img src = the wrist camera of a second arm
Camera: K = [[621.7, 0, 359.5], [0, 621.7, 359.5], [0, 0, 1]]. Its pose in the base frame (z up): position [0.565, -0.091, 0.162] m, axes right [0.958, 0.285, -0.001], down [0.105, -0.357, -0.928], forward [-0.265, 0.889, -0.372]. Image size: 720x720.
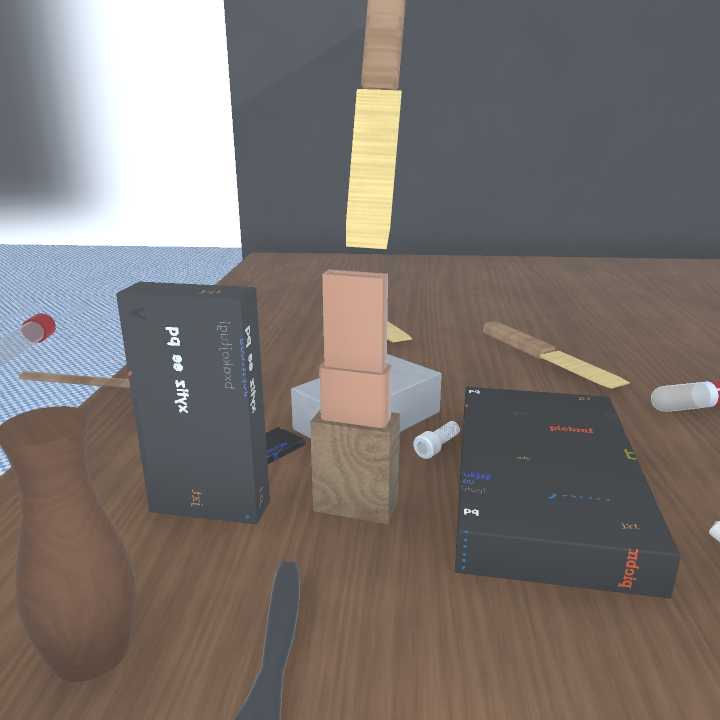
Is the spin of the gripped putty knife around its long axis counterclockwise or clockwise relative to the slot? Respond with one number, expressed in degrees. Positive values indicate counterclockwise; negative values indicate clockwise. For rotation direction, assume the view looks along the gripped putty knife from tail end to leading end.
9
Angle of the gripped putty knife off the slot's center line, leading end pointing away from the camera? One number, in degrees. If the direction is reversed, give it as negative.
-19
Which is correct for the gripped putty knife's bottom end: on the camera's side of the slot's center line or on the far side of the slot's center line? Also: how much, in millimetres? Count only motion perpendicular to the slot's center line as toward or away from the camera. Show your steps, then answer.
Leading end at [366, 247], slot at [355, 274]
Gap along the axis ≈ 7.3 mm
Pushed straight in, it lands at [366, 266]
Its miss has a component of 8.0 px away from the camera
Scale that way ≈ 0.61 px/mm
Offset = 8.0 / 0.61 = 13.1 mm
So: 13.1 mm to the far side
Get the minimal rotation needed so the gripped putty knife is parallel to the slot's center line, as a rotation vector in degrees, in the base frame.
[20, 1, 0]
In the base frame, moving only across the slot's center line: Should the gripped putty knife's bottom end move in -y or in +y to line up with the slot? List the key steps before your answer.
Move right ≈ -4.3 mm, along [0.96, 0.28, 0.00]
Move away from the camera ≈ -13.2 mm, along [-0.28, 0.96, 0.00]
y: -4.3 × 0.28 + -13.2 × 0.96 = -13.9 mm
So: -y
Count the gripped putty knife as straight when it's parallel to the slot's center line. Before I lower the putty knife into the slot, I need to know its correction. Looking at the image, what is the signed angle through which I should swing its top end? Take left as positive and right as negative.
5°
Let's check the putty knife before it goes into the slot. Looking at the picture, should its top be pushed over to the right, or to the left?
Left
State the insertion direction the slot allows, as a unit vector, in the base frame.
[0.00, 0.00, -1.00]
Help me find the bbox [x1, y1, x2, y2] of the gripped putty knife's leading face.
[346, 246, 386, 249]
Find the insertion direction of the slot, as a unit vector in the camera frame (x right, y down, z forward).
[0.00, 0.93, 0.37]
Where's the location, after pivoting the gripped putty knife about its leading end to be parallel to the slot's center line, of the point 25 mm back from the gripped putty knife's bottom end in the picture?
[366, 182]
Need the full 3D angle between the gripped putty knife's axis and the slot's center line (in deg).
20
